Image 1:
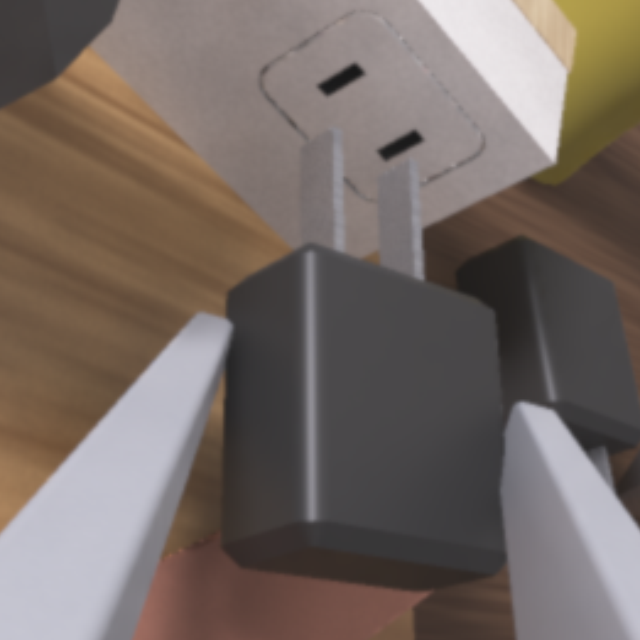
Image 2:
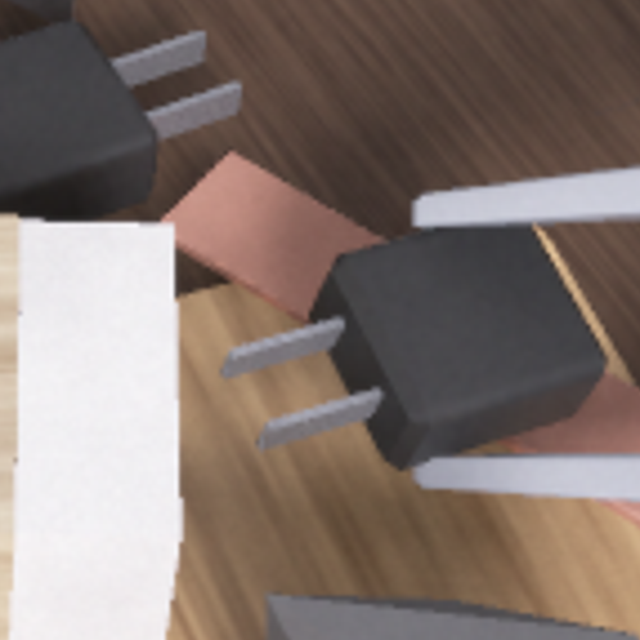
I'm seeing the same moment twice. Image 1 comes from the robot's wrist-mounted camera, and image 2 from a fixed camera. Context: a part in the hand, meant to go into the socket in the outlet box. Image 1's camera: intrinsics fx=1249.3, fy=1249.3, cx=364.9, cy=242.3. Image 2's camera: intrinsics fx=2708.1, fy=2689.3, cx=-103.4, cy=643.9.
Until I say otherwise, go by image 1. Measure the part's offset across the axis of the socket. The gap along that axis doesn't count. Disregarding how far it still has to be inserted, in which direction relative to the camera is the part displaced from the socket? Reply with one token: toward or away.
toward
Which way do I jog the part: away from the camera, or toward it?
away
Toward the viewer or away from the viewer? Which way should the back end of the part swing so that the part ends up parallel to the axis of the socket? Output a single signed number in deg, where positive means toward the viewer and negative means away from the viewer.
+19
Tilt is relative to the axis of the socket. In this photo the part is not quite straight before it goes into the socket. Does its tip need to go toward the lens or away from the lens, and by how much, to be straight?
Away from the lens, 19°
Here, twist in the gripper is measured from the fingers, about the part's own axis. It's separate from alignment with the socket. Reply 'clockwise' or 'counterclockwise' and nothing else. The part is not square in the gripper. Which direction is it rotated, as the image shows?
clockwise
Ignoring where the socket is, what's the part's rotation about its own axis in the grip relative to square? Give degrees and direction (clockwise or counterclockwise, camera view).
31° clockwise
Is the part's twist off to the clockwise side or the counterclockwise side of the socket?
counterclockwise
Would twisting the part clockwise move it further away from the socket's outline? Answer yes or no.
No
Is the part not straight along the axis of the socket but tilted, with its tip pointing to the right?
No
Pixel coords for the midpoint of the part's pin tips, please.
(360, 152)
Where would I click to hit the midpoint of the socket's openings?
(371, 113)
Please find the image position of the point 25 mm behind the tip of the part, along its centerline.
(365, 335)
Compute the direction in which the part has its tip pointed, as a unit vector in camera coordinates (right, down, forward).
[-0.03, -0.90, 0.43]
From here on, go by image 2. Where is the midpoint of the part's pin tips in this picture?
(243, 400)
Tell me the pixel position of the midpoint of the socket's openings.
(167, 400)
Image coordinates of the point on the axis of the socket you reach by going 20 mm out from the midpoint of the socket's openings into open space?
(304, 403)
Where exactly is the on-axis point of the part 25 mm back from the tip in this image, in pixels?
(393, 356)
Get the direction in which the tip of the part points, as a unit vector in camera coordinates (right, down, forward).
[-0.92, 0.29, -0.27]
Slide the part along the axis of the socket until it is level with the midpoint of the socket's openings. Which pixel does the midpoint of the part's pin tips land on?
(168, 398)
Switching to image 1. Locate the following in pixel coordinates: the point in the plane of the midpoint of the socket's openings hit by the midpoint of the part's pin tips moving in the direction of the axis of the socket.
(375, 102)
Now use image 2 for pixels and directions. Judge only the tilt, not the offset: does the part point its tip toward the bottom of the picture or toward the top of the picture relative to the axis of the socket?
Down
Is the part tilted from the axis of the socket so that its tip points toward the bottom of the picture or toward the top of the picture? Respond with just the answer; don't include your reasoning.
Down
